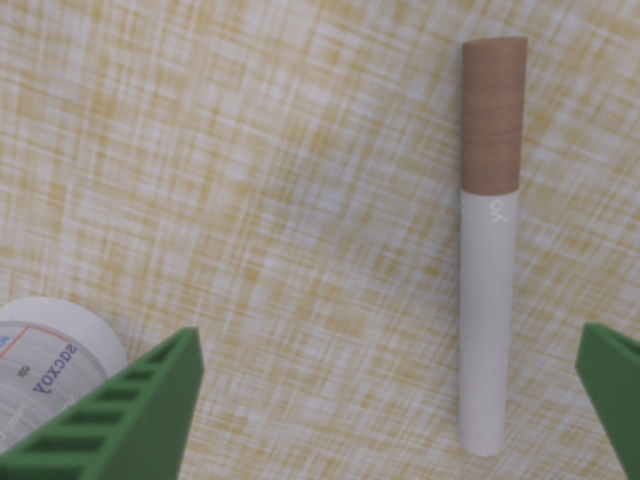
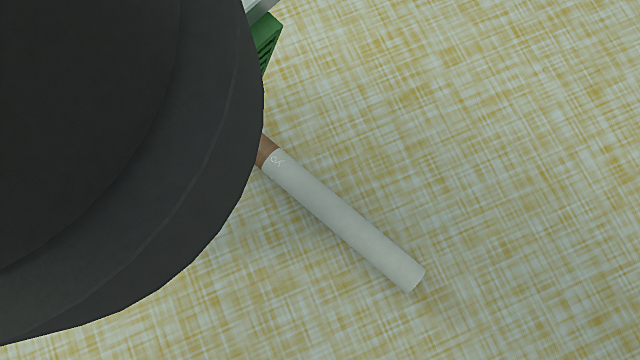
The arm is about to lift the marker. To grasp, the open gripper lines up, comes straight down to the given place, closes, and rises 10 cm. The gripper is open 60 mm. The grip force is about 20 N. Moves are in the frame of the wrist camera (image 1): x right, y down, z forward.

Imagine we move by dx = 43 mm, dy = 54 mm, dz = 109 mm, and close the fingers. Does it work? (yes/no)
yes
